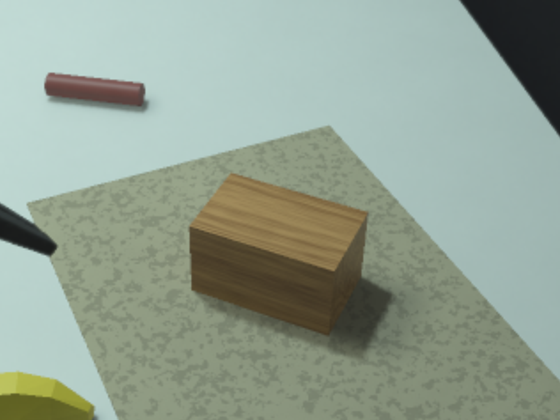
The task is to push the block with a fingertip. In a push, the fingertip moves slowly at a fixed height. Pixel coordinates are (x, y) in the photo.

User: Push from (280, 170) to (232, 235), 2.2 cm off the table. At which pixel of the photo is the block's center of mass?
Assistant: (278, 251)

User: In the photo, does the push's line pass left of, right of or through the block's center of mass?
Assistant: Left of it

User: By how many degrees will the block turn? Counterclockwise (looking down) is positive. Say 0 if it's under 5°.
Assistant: 45
